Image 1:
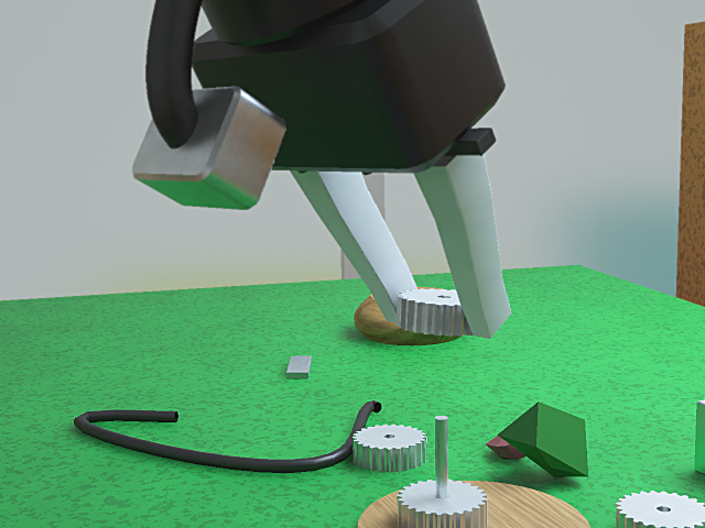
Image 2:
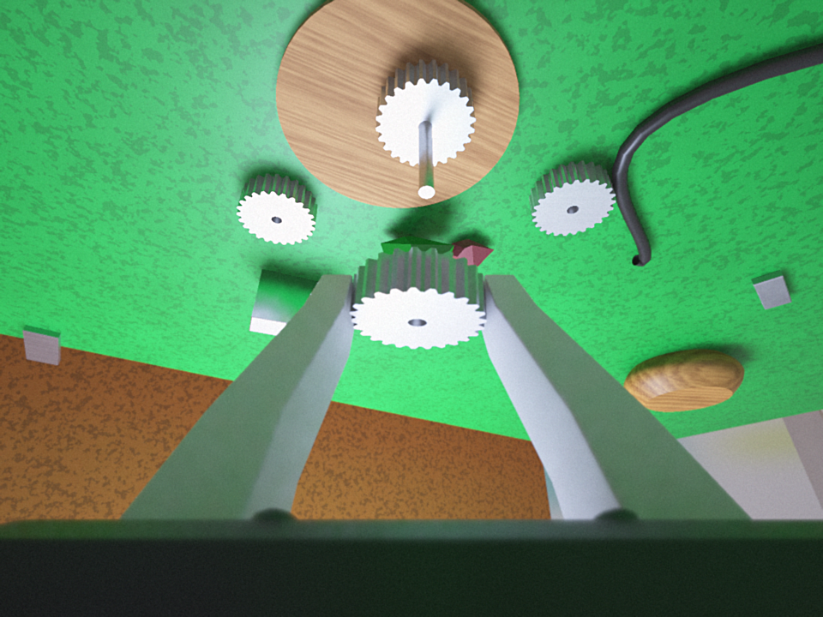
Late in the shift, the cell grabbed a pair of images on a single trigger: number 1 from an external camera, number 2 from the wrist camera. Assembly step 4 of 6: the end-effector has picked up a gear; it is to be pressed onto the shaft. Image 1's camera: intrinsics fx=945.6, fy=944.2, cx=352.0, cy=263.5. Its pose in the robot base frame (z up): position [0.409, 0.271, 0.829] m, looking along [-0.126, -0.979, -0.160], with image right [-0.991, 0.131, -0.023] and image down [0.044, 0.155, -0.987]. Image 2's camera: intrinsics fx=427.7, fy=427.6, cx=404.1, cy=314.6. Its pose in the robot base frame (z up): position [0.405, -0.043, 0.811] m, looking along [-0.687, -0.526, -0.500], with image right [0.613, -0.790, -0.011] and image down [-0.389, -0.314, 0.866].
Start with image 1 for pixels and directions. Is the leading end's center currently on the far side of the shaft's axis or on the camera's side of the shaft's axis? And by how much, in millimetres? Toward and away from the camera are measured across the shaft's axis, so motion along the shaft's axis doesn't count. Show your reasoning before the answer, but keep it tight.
Image 1: leading end at [442, 326], shaft at [441, 417]
Image 2: leading end at [418, 285], shaft at [426, 192]
Let g be the gap along the axis, d the offset away from image 1's camera, and s the offset to the right in image 1
s ≈ 0.8 mm
In image 1 it looks 38.3 mm out along the axis: 0.95 g + 0.32 d = 38.3
In image 2 it looks -3.0 mm across the axis (right is positive): 0.59 d - 0.81 s = -3.0
Solving: g = 41.7 mm, d = -4.0 mm
=> Camera's side, 4.0 mm
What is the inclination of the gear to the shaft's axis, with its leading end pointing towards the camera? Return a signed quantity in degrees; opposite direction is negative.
1
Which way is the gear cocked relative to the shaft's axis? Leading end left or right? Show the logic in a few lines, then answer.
Leading end at [442, 326]
10 mm back along its center line: [443, 302]
If it were straight, that would be at [442, 302]
The difference has a component of 1.5 px right
At about 2.38 px/mm, that's 1.5 / 2.38 = 0.6 mm
Its tail end leans asin(0.6 / 10) = 3° that way, so its leading end points left
=> Left
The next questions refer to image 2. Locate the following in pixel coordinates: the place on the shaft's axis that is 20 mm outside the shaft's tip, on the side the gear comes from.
[427, 235]
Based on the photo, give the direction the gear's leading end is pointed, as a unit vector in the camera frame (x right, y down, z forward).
[0.04, -0.89, 0.45]
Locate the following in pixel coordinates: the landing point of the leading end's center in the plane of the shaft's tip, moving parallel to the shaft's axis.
[418, 186]
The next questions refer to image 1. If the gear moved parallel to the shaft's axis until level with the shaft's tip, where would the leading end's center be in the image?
[443, 420]
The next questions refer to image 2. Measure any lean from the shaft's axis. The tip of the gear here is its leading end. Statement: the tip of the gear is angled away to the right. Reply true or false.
true
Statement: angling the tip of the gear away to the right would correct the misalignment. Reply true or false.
false
